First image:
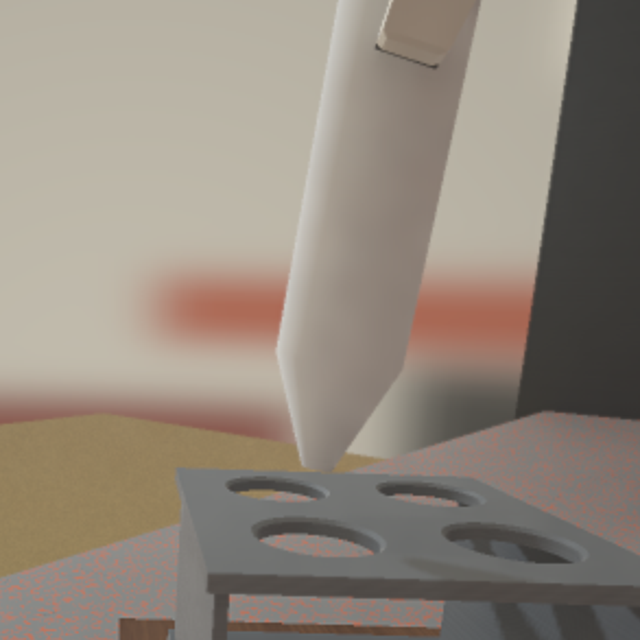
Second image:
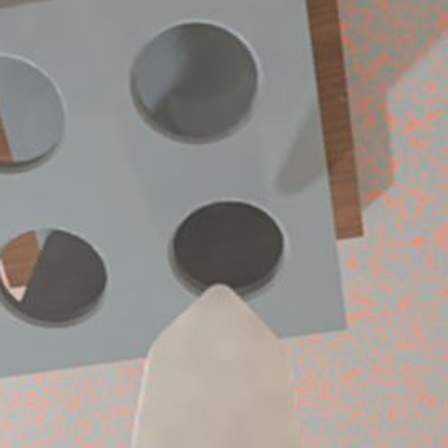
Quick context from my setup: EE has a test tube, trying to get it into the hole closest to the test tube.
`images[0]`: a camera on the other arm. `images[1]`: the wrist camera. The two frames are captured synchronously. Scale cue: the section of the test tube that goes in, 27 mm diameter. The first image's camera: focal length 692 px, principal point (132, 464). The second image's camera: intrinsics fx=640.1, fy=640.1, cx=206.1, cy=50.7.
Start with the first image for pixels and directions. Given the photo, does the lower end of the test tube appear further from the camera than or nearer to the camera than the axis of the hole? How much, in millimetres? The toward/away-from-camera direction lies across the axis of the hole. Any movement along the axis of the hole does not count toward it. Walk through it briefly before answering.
The first image: tip at (317, 468), hole at (317, 535)
The second image: tip at (219, 298), hole at (228, 252)
Let g be the gap along the axis, d the offset away from the first image's camera, and s the offset to the right in the first image
s ≈ -1.3 mm
In the first image it looks 15.1 mm out along the axis: 0.96 g + 0.29 d = 15.1
In the second image it looks -2.5 mm across the axis (right is positive): -0.99 d + 0.16 s = -2.5
Solving: g = 15.0 mm, d = 2.3 mm
=> Further, 2.3 mm

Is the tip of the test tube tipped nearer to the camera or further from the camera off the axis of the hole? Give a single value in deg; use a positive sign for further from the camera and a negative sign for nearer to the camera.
-3

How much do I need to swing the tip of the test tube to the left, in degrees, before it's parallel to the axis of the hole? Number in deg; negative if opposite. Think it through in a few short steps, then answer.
Tip at (317, 468)
50 mm back along its center line: (361, 239)
If it were straight, that would be at (338, 237)
The difference has a component of 23.8 px to the right
At about 4.92 px/mm, that's 23.8 / 4.92 = 4.8 mm
Its rear end leans asin(4.8 / 50) = 6° that way, so its tip points to the left
=> -6
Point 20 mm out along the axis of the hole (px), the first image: (325, 448)
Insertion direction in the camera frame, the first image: [-0.03, 0.98, 0.21]
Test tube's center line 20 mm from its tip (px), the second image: (218, 360)
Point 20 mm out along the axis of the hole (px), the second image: (231, 309)
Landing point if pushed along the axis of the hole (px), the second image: (218, 256)
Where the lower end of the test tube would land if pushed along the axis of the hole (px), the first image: (311, 531)

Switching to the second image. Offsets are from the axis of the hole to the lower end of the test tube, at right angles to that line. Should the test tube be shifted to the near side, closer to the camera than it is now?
Yes

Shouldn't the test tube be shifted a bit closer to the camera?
Yes
